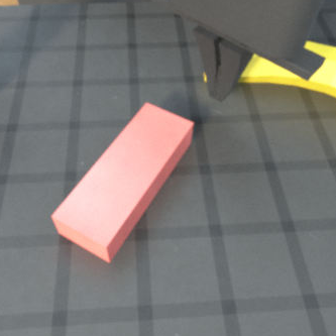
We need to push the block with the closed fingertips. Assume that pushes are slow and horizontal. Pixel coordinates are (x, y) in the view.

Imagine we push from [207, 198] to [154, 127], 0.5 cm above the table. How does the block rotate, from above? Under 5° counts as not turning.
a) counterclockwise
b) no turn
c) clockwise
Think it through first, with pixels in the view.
In the view, it goes mostly up.
The center of mass is at [129, 175]. Projected to the push's height, it's at [130, 180].
The push's line passes right of the center of mass.
Pushing up, right of the center of mass, turns it counterclockwise.
Answer: a
